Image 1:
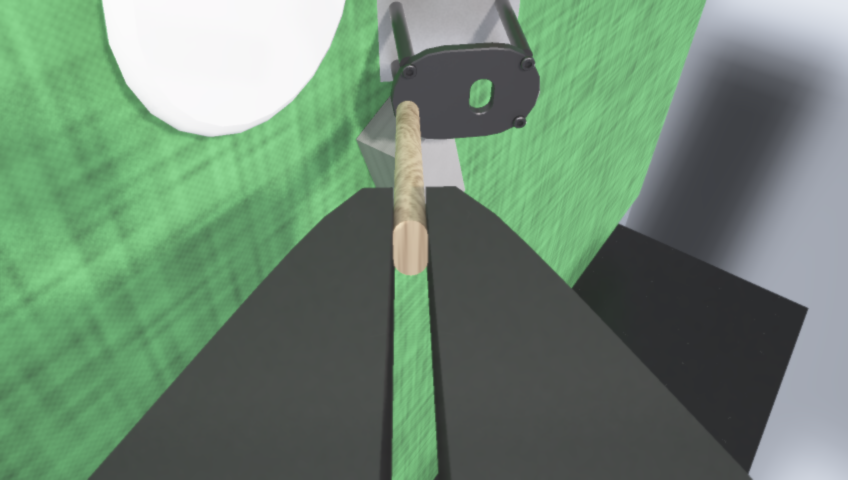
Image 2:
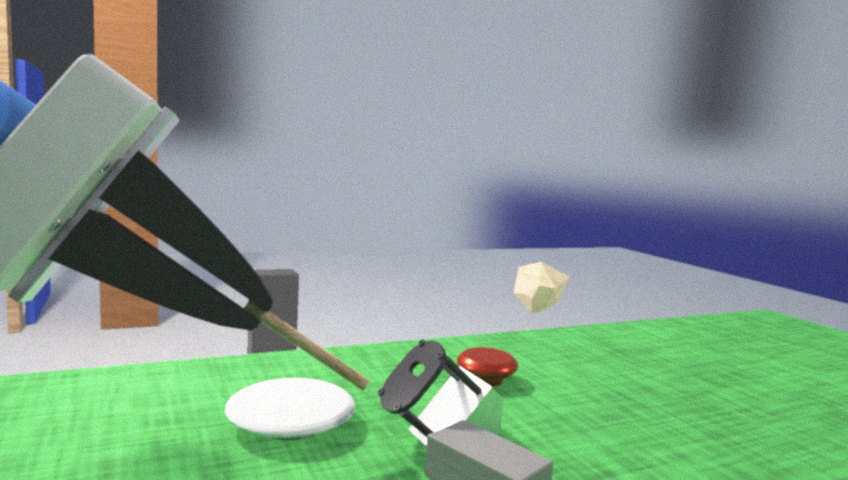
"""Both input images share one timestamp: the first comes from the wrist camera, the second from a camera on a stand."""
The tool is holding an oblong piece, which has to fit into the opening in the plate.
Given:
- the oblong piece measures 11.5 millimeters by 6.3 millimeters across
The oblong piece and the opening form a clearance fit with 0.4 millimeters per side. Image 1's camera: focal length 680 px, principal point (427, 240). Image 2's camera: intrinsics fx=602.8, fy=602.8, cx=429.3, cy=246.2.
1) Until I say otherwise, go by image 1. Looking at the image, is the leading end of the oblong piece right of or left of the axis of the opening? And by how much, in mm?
22.7 mm left
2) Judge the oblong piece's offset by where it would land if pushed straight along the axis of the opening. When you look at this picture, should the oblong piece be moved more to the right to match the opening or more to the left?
right
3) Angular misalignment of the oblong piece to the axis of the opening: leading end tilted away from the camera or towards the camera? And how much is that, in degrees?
20 degrees away
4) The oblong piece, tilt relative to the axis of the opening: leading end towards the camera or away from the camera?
Away
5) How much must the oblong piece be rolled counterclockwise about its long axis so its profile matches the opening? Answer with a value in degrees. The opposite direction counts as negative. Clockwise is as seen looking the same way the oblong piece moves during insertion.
1
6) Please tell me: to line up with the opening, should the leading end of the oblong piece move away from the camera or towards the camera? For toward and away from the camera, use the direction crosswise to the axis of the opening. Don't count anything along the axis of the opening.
Away
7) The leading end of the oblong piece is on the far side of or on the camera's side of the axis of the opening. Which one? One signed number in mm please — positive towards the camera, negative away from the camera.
10.8
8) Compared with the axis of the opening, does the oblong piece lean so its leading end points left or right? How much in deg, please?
1 degree right
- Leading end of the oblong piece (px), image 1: (407, 120)
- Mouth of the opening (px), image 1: (481, 97)
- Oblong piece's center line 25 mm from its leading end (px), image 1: (408, 152)
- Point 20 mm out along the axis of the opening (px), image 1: (494, 138)
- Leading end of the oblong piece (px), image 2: (364, 384)
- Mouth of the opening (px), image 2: (416, 368)
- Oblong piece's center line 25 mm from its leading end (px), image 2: (326, 358)
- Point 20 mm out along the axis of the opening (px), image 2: (393, 347)
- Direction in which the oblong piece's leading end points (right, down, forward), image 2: [0.79, 0.59, 0.18]
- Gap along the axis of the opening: 15.6 mm
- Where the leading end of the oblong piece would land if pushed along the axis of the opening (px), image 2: (383, 400)
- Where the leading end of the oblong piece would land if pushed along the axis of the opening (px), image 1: (401, 88)
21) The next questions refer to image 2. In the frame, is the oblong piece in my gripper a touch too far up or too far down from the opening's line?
down
